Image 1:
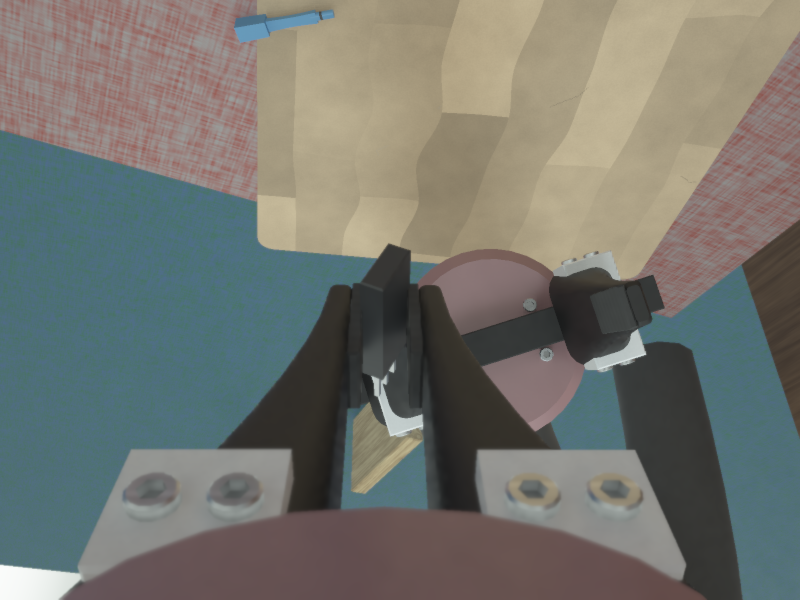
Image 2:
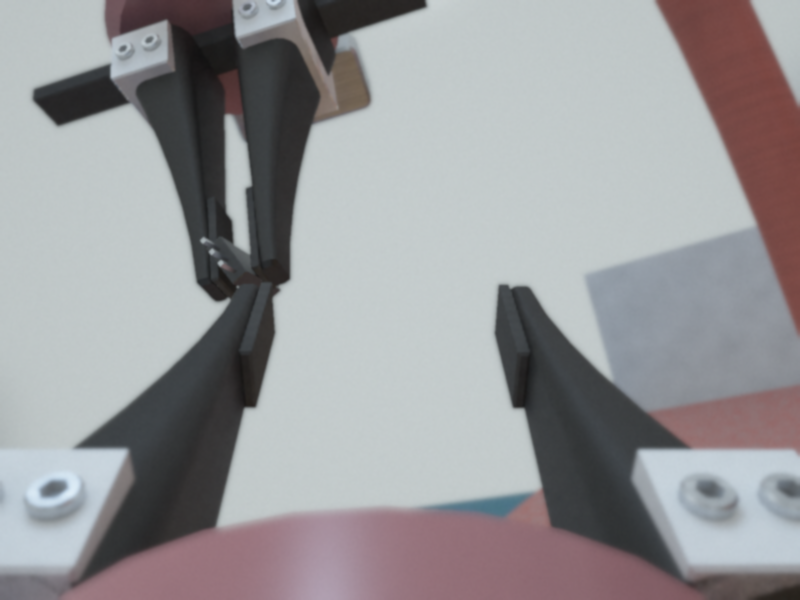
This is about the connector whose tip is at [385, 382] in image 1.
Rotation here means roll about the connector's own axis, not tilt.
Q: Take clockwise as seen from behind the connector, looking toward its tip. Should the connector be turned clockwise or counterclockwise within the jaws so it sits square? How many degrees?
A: counterclockwise, 26°
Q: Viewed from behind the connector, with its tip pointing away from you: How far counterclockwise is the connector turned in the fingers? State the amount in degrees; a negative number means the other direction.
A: -26
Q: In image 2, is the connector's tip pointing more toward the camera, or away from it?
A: toward
